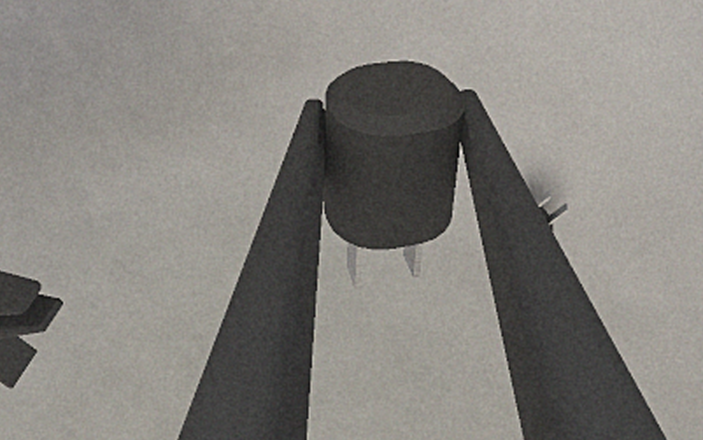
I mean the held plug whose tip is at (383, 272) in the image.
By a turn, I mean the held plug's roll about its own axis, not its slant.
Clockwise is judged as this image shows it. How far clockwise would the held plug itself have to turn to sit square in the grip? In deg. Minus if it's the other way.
16.0
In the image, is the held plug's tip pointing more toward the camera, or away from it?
away
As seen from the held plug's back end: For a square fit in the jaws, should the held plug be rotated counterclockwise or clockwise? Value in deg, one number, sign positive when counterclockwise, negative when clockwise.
-16.0
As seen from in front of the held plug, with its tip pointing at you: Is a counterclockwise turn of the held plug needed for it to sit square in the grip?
yes
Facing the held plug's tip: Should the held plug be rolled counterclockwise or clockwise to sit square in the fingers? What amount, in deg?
counterclockwise, 16.0°
